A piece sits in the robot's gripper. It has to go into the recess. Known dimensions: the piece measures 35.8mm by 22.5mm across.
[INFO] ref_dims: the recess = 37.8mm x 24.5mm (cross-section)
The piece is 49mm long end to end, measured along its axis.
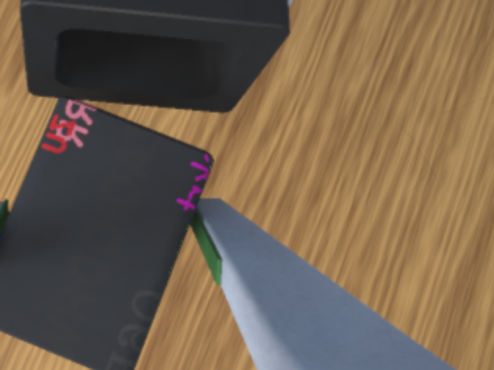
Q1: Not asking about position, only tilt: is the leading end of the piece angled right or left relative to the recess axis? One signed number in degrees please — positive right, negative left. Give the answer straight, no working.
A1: 19
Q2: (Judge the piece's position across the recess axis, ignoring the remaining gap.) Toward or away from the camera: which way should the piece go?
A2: Toward the camera
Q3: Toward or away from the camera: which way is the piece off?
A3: Away from the camera
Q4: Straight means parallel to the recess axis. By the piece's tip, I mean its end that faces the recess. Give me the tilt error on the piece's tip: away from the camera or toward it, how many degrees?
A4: Toward the camera, 10°
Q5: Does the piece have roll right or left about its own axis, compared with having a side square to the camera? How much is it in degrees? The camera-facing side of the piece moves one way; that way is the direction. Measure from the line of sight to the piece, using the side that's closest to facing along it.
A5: 1° right
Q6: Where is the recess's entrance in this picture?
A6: (141, 67)
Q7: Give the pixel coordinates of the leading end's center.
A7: (133, 133)
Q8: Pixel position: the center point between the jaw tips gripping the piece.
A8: (97, 207)
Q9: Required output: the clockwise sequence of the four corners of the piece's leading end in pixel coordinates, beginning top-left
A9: (62, 93), (214, 154), (193, 167), (65, 115)
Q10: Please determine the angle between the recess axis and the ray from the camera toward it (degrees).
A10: 60
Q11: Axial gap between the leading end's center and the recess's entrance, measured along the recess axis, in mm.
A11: 11.6 mm
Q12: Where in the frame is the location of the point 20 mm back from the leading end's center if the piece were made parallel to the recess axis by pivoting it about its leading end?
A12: (129, 218)
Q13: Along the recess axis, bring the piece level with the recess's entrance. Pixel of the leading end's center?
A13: (135, 87)
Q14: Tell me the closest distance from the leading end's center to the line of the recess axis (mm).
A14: 9.5
